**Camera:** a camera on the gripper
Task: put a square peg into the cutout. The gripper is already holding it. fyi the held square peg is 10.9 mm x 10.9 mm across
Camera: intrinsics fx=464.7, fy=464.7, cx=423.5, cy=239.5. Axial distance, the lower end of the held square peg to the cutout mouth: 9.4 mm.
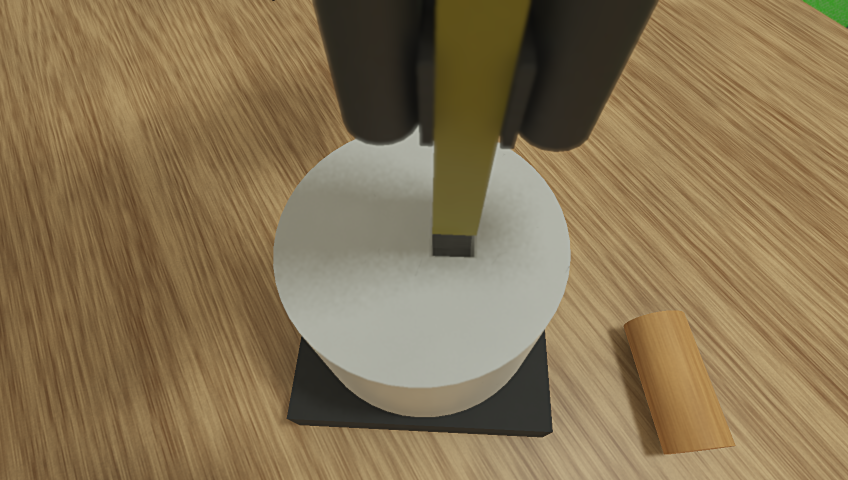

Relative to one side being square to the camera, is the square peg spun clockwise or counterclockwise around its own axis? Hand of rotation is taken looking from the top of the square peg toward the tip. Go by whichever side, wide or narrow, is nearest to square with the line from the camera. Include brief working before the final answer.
Across its tip, its midline runs from [435, 215] to [474, 216]
Square to the camera, that would run from [435, 214] to [473, 218]
So it's rolled about 5° counterclockwise
Answer: Counterclockwise

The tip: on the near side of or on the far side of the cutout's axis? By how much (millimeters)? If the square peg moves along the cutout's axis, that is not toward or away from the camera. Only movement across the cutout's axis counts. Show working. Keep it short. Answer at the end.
Tip at [454, 216], cutout at [453, 236]
Gap along the axis ≈ 9.4 mm
Pushed straight in, it lands at [453, 234]
Its miss has a component of 2.4 px to the far side
Scale that way ≈ 3.25 px/mm
Offset = 2.4 / 3.25 = 0.7 mm
Answer: 0.7 mm to the far side

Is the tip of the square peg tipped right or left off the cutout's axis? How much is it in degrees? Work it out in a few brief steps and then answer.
Tip at [454, 216]
50 mm back along its center line: [472, 65]
If it were straight, that would be at [466, 49]
The difference has a component of 6.7 px right
At about 6.47 px/mm, that's 6.7 / 6.47 = 1.0 mm
Its top leans asin(1.0 / 50) = 1° that way, so its tip points left
Answer: 1 deg left

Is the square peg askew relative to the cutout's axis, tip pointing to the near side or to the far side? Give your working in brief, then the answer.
Tip at [454, 216]
50 mm back along its center line: [472, 65]
If it were straight, that would be at [466, 49]
The difference has a component of 15.0 px to the near side
At about 4.46 px/mm, that's 15.0 / 4.46 = 3.4 mm
Its top leans asin(3.4 / 50) = 4° that way, so its tip points to the far side
Answer: Far side
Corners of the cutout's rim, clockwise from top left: [432, 217], [474, 219], [474, 256], [431, 255]
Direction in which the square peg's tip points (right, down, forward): [0.01, 0.42, 0.91]
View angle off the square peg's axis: 28 deg
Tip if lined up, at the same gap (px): [454, 218]
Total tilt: 4 deg
